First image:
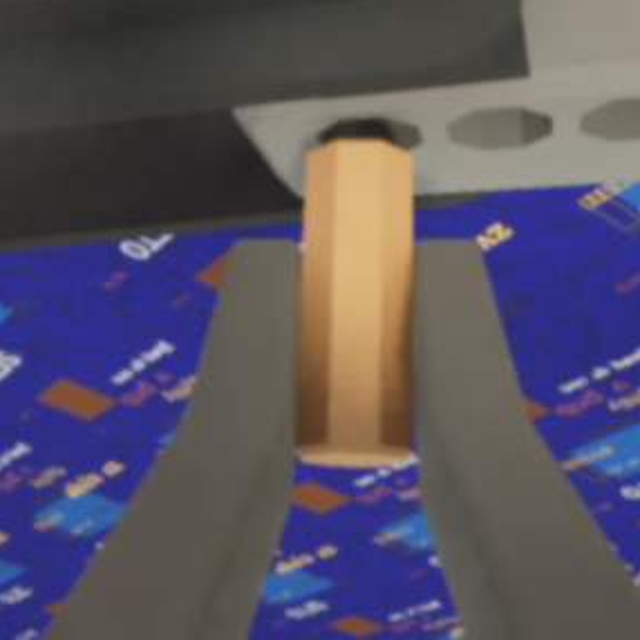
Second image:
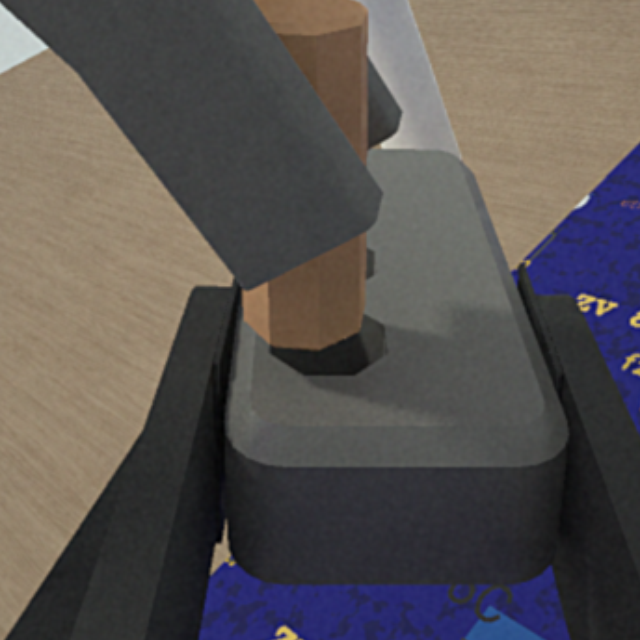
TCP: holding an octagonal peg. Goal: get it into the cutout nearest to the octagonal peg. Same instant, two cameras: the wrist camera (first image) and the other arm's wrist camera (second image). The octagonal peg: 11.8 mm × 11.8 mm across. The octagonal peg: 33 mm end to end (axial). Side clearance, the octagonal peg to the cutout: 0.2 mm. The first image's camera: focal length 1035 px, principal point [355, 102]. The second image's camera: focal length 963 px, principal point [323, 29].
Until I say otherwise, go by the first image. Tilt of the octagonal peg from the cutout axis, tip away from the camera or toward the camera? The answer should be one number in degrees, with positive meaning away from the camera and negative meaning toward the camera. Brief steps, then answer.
If it were straight, the octagonal peg would be seen about 68° from end-on
It's seen about 67° from end-on
Its rear end leans 68 - 67 = 1° toward the camera, so its tip points away from the camera
Answer: 1

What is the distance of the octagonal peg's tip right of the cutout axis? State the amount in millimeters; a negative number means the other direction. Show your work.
Tip at [359, 156], cutout at [370, 138]
Gap along the axis ≈ 3.1 mm
Pushed straight in, it lands at [359, 131]
Its miss has a component of 10.8 px left
Scale that way ≈ 8.48 px/mm
Offset = 10.8 / 8.48 = 1.3 mm
Answer: -1.3

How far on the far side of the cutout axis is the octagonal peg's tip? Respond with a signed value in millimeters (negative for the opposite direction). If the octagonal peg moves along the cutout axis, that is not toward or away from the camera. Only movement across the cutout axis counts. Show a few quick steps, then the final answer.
The first image: tip at [359, 156], cutout at [370, 138]
The second image: tip at [305, 317], cutout at [328, 338]
Let g be the gap along the axis, d the offset away from the first image's camera, and s the offset to the right in the first image
s ≈ -1.3 mm
In the first image it looks 2.0 mm out along the axis: 0.92 g + 0.39 d = 2.0
In the second image it looks -2.3 mm across the axis (right is positive): 0.99 d + 0.14 s = -2.3
Solving: g = 3.1 mm, d = -2.1 mm
Answer: -2.1
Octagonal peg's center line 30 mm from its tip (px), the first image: [354, 425]
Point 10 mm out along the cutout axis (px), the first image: [370, 219]
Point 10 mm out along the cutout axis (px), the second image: [329, 254]
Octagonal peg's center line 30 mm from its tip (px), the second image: [301, 41]
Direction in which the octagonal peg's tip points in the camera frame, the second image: [0.01, 0.95, 0.31]
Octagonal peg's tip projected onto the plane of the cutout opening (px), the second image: [305, 343]

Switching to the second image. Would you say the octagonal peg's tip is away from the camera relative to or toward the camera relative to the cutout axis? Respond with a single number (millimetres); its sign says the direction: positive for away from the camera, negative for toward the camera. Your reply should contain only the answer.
-0.9

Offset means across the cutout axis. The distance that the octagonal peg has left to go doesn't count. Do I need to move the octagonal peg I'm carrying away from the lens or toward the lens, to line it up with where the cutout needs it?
I need to move it away from the lens.

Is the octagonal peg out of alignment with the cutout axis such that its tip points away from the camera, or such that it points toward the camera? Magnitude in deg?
Away, 1°

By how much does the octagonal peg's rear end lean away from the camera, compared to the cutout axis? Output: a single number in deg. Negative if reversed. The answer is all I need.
-1
